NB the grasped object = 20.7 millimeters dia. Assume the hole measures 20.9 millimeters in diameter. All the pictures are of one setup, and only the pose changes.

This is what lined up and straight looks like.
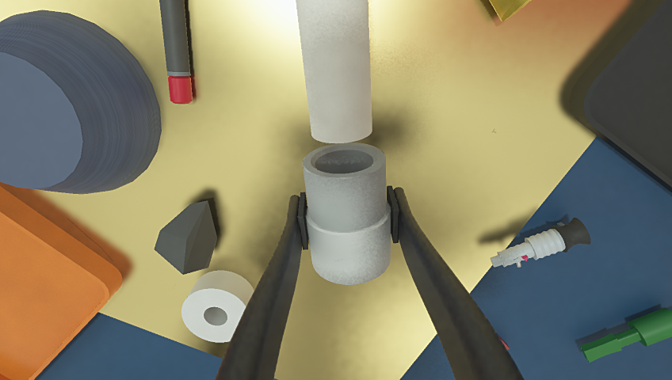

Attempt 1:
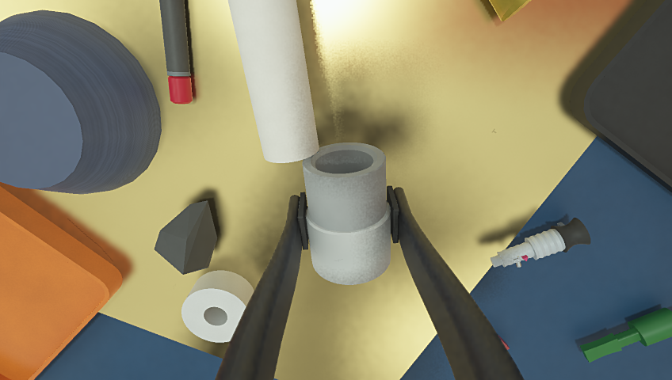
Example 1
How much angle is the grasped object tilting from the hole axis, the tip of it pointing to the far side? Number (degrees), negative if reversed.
-3
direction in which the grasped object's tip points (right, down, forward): [0.12, 0.88, 0.45]

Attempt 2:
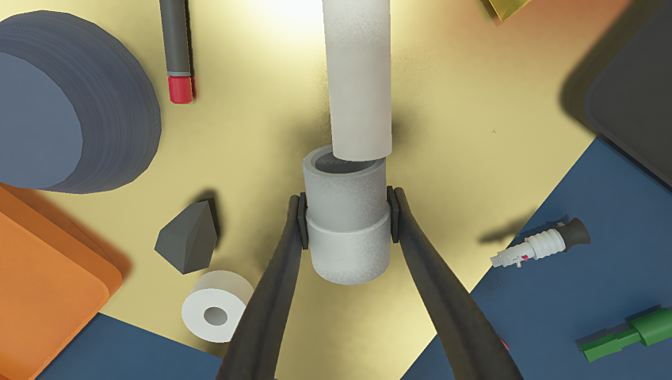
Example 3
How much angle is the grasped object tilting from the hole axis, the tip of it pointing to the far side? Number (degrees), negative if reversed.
-7
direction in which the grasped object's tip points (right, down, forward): [0.07, 0.92, 0.39]

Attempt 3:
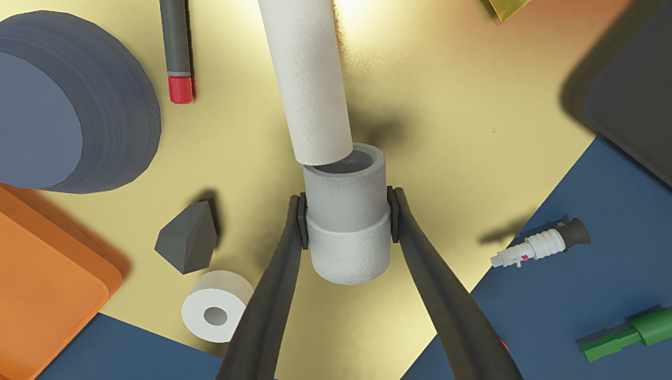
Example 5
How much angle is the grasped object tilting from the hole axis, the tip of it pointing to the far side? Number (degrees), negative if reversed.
0
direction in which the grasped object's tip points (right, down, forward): [0.16, 0.86, 0.49]

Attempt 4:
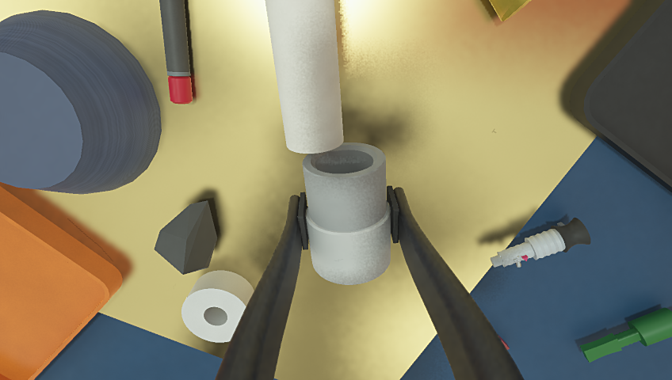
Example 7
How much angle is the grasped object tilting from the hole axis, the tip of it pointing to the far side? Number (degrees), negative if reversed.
-1
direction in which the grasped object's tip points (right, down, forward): [0.07, 0.87, 0.49]

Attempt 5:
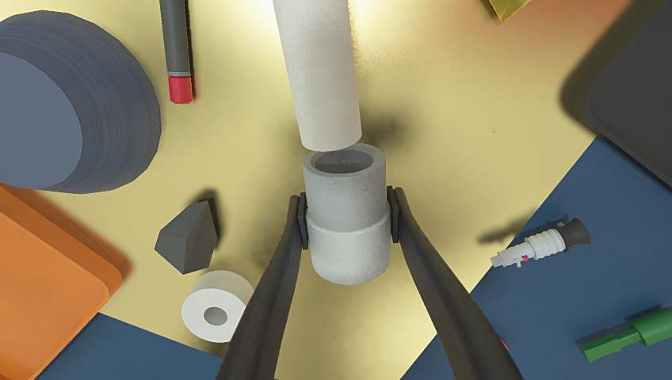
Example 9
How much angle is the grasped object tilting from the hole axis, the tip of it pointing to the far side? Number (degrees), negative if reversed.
4
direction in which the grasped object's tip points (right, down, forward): [0.14, 0.82, 0.55]

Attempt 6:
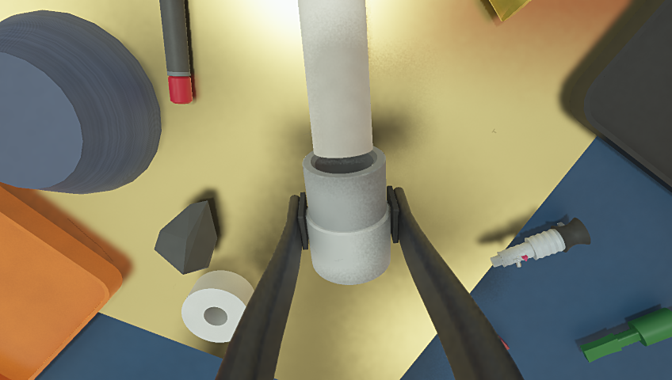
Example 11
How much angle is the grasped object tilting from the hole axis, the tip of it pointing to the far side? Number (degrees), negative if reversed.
-10
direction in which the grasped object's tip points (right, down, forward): [0.08, 0.94, 0.34]

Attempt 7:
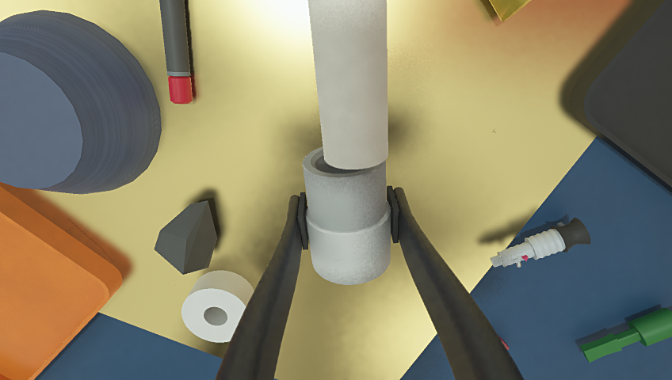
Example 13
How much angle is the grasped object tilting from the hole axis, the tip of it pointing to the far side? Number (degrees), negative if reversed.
0
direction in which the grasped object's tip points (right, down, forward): [0.08, 0.86, 0.50]
